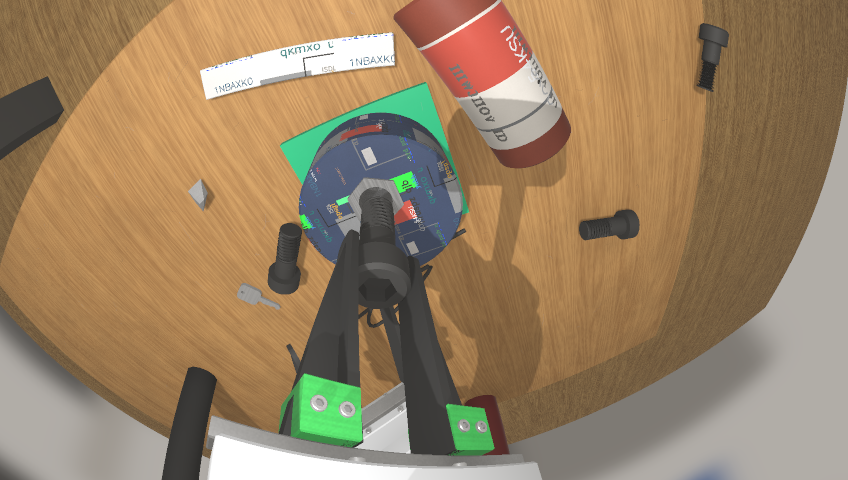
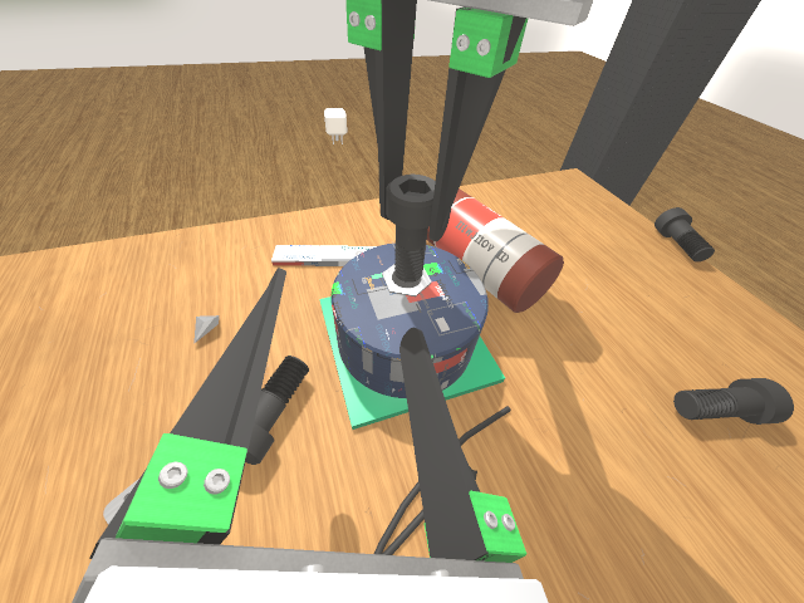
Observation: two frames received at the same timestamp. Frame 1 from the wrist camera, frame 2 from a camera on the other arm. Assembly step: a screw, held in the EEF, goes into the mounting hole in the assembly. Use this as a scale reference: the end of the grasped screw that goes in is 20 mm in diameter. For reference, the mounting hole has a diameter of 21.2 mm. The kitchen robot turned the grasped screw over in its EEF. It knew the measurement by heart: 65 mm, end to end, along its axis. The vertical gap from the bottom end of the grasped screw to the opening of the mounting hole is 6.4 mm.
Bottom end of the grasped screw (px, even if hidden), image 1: [377, 209]
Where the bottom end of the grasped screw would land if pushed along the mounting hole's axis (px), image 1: [377, 204]
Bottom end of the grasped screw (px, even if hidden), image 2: [408, 272]
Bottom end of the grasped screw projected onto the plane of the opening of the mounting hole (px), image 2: [407, 279]
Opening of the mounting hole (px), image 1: [375, 202]
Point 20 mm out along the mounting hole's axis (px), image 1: [375, 219]
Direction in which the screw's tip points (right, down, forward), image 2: [-0.04, 0.63, 0.77]
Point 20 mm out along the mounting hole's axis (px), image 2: [408, 255]
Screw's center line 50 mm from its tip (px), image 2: [413, 211]
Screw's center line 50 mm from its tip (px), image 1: [377, 266]
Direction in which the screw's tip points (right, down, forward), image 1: [-0.12, -0.64, 0.76]
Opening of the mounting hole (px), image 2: [406, 277]

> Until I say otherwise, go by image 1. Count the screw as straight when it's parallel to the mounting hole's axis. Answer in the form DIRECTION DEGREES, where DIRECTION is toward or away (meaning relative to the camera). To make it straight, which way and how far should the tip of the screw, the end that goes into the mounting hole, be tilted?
away 2.2

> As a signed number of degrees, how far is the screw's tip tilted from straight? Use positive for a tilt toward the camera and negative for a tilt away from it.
+2.2°
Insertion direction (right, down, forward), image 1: [-0.14, -0.61, 0.78]

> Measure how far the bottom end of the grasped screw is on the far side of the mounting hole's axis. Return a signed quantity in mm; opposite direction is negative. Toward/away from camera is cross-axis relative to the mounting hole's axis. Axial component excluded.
1.6

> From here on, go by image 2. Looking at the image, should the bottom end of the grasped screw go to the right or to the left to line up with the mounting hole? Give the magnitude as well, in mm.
Left, 1.0 mm

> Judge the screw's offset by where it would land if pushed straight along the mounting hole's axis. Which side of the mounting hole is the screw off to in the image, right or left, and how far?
Right, 1.0 mm

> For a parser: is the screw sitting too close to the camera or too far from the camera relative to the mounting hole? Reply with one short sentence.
It is too close to the camera.

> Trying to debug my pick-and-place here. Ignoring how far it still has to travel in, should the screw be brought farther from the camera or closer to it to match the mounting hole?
Farther

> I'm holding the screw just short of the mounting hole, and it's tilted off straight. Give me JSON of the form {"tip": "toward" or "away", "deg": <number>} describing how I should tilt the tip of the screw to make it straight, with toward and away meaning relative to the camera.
{"tip": "toward", "deg": 2.2}

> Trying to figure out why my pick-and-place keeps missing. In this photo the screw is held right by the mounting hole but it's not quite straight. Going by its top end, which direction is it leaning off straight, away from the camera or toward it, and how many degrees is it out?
Toward the camera, 2.2°
